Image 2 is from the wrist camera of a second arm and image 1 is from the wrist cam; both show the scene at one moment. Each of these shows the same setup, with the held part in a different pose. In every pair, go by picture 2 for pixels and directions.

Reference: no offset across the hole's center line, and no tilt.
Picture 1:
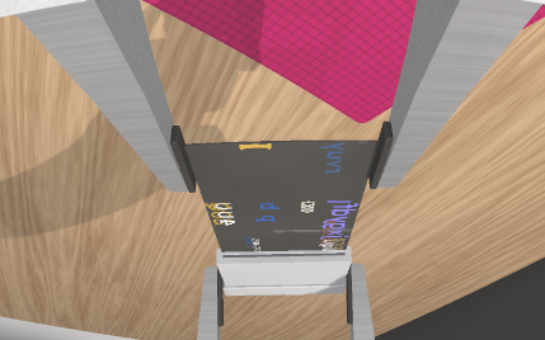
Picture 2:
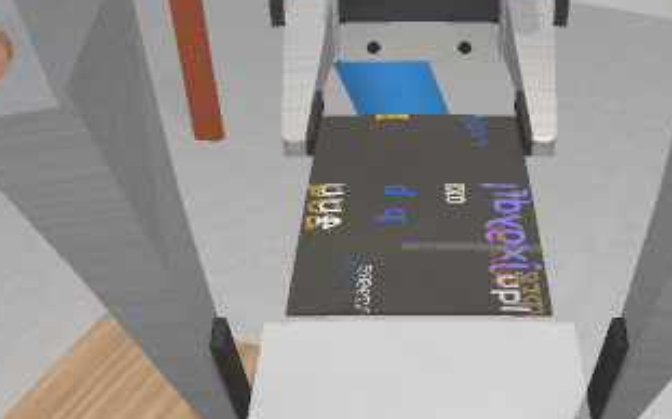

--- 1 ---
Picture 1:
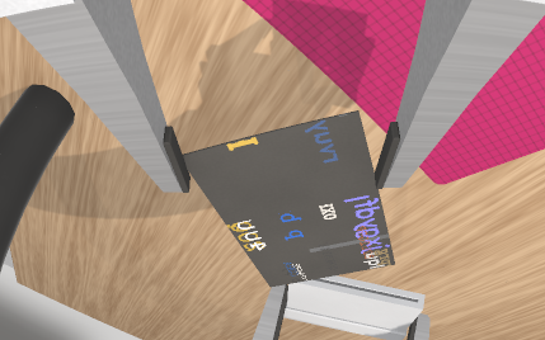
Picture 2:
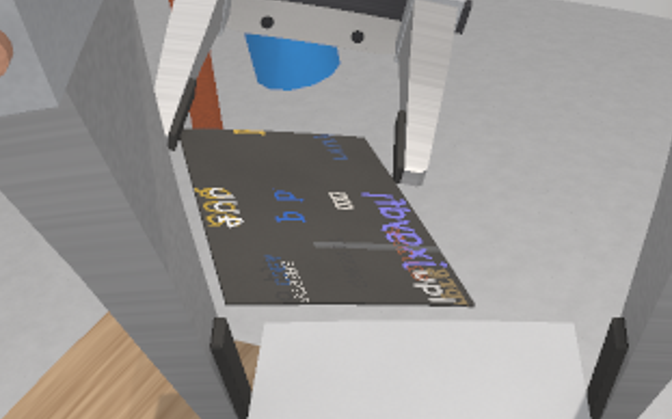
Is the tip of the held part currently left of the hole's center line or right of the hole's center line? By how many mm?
13 mm left

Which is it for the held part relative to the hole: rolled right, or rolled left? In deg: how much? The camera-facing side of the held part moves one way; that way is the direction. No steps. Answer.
16° right

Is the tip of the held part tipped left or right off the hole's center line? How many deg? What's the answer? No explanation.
19° right

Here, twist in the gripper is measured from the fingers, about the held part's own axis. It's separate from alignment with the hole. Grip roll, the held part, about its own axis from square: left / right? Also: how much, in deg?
1° right

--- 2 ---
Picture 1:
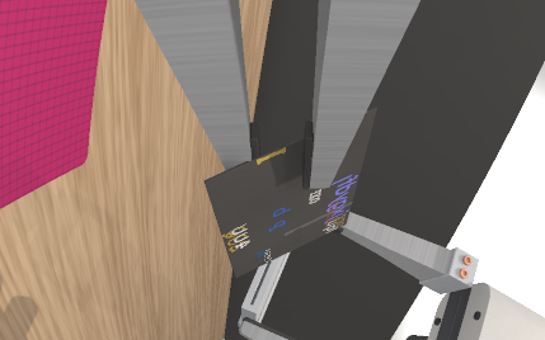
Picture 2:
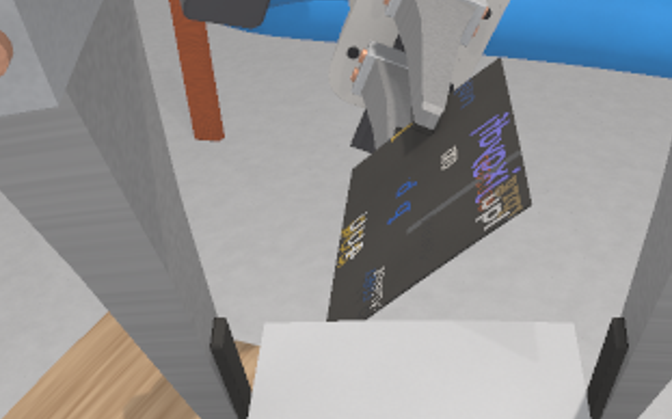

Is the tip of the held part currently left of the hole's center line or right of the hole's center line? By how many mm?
0 mm

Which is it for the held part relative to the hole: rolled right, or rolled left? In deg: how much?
41° left

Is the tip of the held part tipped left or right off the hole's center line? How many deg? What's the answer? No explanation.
1° left

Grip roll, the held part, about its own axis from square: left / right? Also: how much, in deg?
26° right
